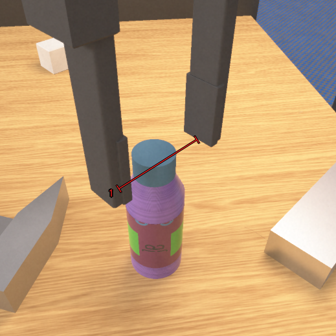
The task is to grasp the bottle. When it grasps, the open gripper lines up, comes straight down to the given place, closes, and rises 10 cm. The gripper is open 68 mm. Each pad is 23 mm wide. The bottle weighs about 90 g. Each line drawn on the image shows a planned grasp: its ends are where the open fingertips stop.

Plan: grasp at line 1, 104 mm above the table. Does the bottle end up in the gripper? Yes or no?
Yes
